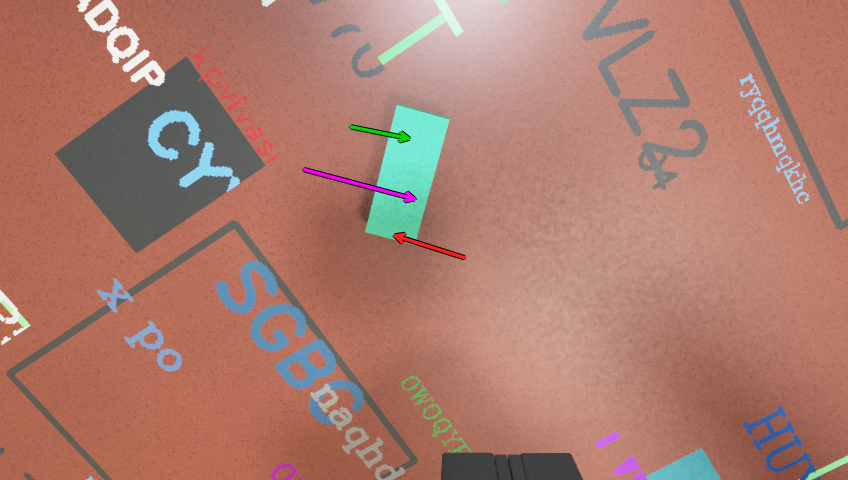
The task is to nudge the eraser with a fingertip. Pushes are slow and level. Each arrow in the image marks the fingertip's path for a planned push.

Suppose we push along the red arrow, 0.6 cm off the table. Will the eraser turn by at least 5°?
Yes
